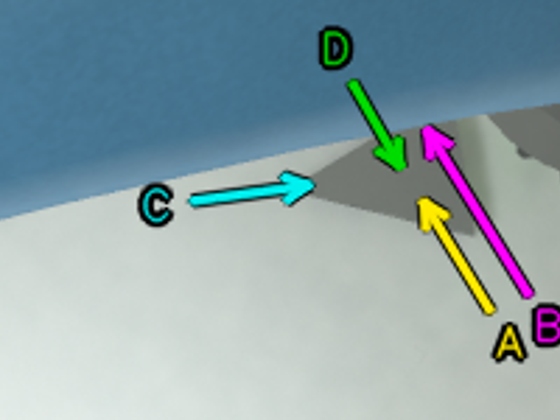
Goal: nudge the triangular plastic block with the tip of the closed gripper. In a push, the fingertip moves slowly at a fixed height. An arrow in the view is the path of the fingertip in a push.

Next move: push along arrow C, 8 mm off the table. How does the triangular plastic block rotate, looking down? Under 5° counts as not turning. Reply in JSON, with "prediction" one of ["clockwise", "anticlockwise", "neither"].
{"prediction": "neither"}
